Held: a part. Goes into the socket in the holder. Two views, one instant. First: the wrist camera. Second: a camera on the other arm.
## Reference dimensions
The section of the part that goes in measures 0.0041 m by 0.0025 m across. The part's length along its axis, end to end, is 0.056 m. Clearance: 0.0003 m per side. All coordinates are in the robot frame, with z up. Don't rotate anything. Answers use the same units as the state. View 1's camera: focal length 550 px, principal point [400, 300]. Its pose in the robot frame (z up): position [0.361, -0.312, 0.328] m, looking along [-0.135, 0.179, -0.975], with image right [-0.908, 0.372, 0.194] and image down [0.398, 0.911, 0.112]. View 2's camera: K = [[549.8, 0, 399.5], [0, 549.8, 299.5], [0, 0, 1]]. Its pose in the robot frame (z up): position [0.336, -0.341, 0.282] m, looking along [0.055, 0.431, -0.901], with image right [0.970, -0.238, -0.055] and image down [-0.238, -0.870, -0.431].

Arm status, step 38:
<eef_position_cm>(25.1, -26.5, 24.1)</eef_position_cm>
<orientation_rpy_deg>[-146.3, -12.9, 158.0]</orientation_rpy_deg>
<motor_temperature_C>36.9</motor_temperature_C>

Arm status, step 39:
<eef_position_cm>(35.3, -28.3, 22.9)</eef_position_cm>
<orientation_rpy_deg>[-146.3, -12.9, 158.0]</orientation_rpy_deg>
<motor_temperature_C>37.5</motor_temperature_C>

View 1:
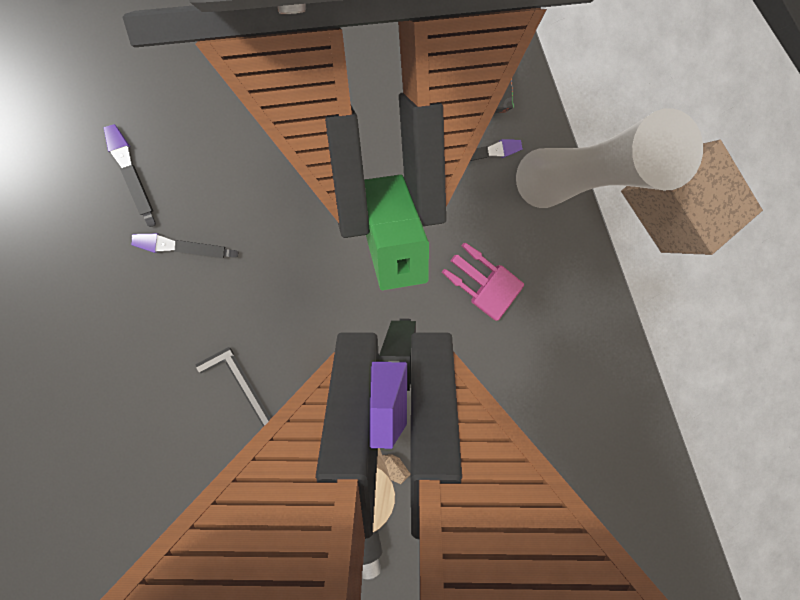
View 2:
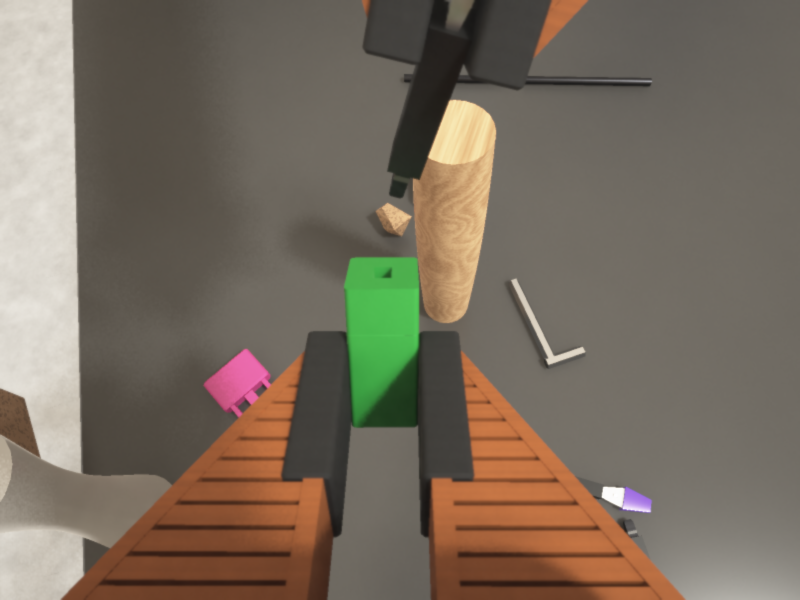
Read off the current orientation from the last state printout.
[-146.3, -12.9, 158.0]

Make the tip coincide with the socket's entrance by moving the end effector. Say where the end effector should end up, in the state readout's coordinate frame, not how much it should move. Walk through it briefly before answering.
Now at (35.3, -28.3, 22.9)
Move by (-0.6, -1.2, -0.5)
x: 35.3 - 0.6 = 34.7
y: -28.3 - 1.2 = -29.5
z: 22.9 - 0.5 = 22.4
Answer: (34.7, -29.5, 22.4)

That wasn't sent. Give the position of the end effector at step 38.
(25.1, -26.5, 24.1)
